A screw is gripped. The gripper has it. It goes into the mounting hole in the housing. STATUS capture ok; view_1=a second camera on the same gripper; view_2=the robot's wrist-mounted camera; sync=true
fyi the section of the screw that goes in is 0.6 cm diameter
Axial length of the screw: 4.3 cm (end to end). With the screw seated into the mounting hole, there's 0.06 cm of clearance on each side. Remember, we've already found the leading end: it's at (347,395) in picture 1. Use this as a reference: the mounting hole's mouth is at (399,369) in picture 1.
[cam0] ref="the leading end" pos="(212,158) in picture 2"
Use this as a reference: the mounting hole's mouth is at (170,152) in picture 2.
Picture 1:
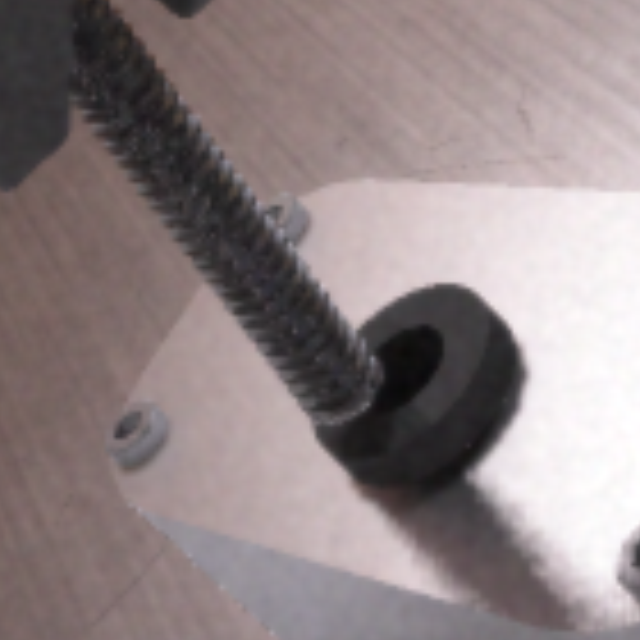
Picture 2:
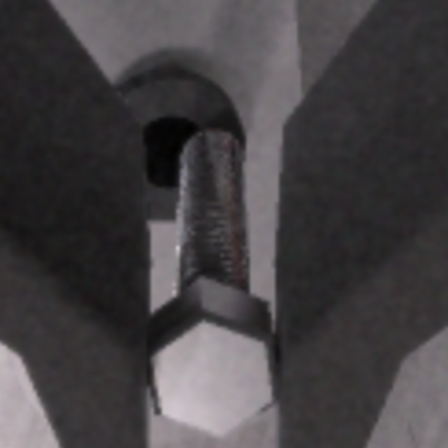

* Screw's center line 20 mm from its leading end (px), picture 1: (177,168)
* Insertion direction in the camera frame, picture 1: [0.67, 0.67, 0.32]
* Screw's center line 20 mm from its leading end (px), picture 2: (212,246)
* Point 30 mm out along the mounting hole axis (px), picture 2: (214,294)
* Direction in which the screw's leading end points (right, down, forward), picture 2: [0.00, -0.45, 0.89]
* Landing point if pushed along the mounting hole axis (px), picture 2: (209,150)
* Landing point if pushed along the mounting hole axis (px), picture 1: (366,414)

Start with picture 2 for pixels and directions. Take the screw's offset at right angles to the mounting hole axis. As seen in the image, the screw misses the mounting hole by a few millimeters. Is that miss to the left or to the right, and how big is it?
To the right, 3.5 mm

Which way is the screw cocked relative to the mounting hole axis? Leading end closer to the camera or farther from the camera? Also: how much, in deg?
3° farther

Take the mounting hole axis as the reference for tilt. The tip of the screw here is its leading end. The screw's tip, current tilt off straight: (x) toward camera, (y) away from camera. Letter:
y

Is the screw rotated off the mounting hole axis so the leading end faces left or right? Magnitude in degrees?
7° right
